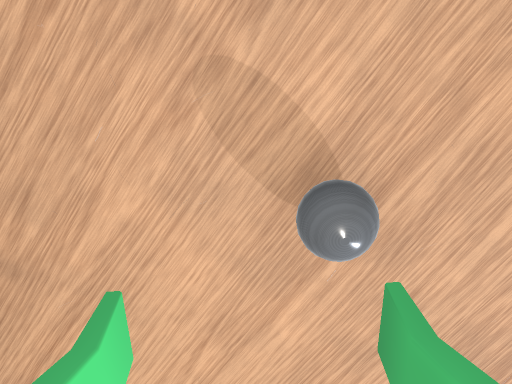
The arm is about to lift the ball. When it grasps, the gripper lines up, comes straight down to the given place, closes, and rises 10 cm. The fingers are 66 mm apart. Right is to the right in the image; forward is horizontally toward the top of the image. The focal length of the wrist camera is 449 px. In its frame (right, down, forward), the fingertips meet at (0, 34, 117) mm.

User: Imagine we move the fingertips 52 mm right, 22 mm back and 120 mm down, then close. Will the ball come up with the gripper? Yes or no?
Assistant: No
